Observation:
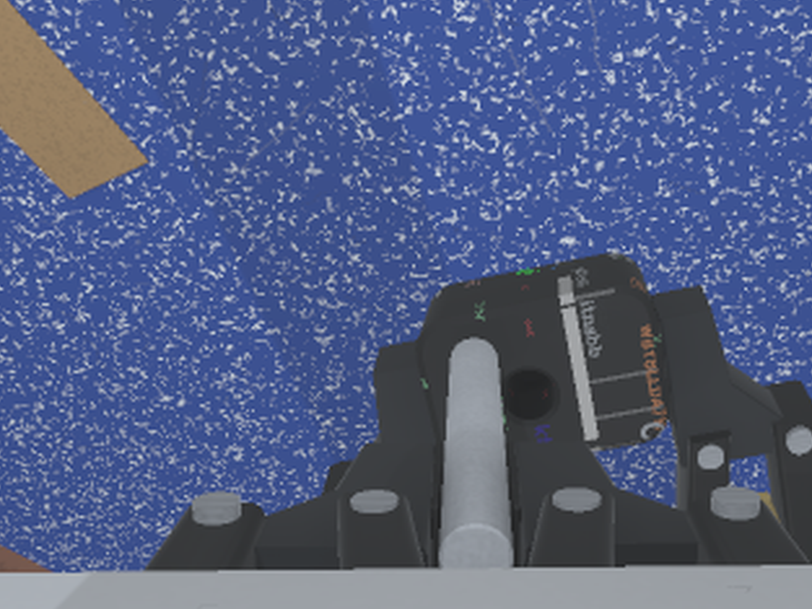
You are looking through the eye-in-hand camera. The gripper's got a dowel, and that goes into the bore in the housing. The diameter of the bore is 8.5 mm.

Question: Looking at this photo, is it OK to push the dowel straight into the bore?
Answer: Not yet. Tilt the dowel's tail end 3 degrees left, pivoting on its tip. Shift the dowel 9.2 mm right and 5.4 mm to the far side. Then slide it straight in.
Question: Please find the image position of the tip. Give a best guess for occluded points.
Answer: (474, 361)
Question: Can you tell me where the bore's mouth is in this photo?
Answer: (529, 396)
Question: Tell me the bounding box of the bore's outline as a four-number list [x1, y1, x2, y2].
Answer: [502, 371, 555, 421]
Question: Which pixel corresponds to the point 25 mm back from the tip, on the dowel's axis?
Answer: (474, 411)
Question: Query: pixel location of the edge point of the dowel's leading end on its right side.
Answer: (497, 362)
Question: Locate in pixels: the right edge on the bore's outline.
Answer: (555, 399)
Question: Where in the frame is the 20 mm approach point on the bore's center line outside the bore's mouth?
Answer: (528, 441)
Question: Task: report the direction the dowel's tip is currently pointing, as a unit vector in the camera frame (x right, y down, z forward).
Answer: [0.00, -0.39, 0.92]
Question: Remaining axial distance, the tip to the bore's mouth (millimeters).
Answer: 0.8 mm
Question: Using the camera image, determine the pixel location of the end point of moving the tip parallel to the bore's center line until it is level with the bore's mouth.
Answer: (474, 359)
